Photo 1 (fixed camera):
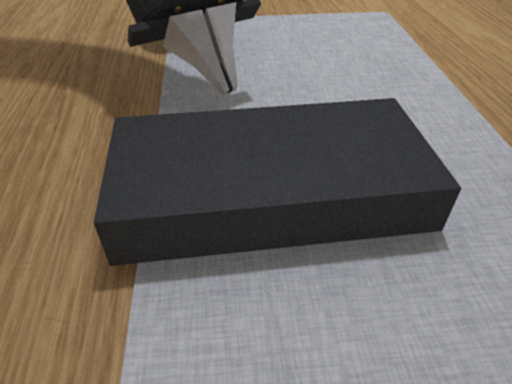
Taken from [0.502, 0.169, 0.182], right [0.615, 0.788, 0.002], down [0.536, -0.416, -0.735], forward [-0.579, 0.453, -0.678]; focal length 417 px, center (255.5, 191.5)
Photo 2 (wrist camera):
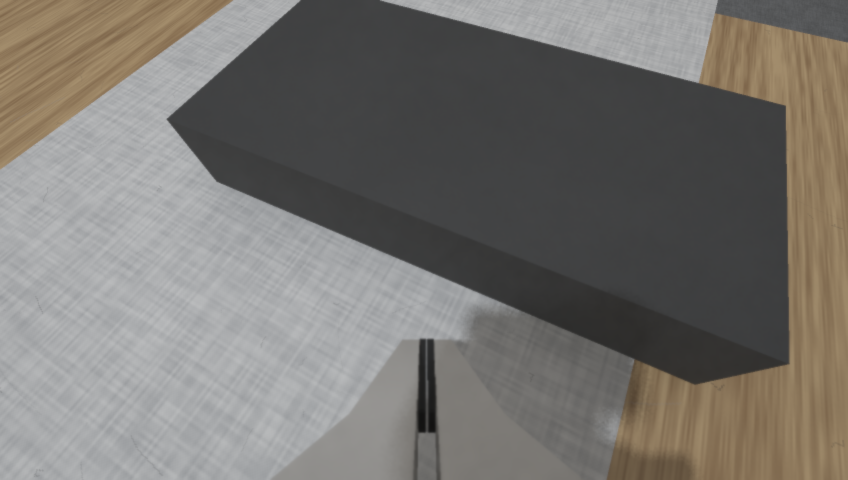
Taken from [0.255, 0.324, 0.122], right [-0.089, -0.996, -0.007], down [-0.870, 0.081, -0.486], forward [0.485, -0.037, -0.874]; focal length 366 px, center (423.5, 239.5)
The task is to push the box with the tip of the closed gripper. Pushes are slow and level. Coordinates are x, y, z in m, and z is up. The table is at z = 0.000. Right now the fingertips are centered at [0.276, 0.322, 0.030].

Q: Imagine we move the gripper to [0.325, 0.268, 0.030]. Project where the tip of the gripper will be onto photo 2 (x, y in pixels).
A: [582, 175]

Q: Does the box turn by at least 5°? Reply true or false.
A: true
